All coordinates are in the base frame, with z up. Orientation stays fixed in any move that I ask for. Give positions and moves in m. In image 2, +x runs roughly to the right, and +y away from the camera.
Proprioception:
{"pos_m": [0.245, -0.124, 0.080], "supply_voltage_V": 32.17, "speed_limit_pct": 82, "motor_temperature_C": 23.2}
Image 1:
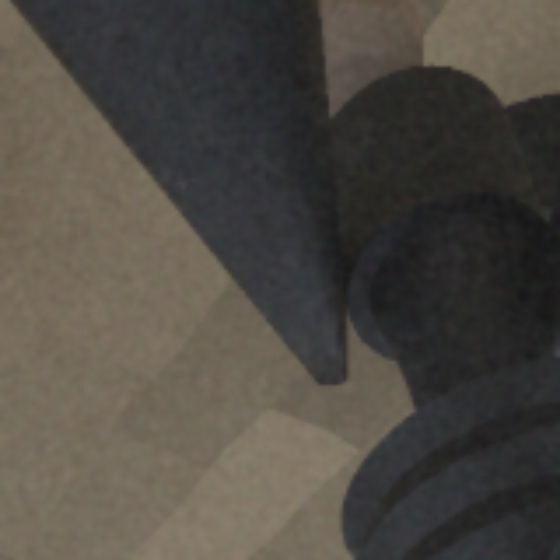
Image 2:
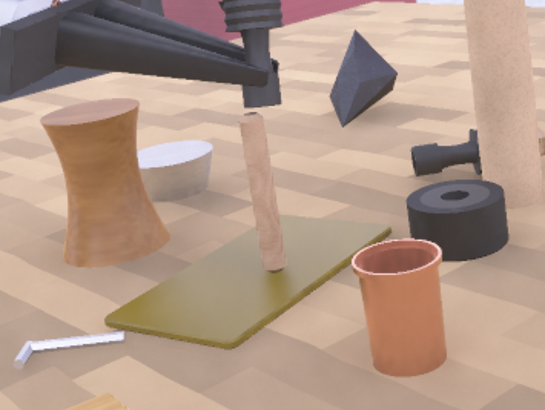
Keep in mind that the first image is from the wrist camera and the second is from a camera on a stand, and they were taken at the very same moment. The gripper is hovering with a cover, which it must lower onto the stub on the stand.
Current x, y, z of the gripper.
[0.245, -0.124, 0.080]
